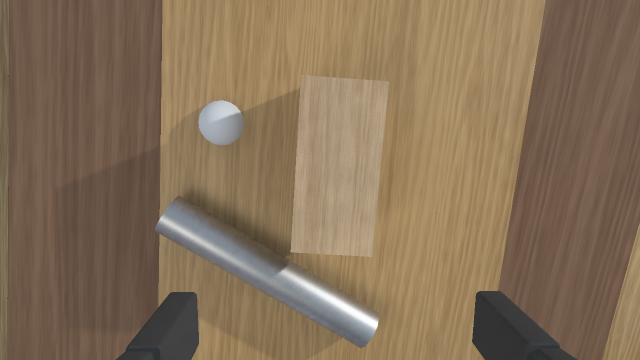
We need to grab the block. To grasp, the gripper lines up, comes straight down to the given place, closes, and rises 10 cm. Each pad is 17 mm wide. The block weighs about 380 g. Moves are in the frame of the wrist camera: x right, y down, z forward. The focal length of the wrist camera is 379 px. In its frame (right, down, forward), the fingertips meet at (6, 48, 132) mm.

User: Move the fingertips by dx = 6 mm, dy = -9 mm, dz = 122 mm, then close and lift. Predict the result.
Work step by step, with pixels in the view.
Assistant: Open fingertips: (266, 238) and (409, 238)
Their height above the table: 101 mm
Way in: clear.
Between the pads: nothing. They close 9 mm short of it.
Answer: The fingers miss it, and close on air.
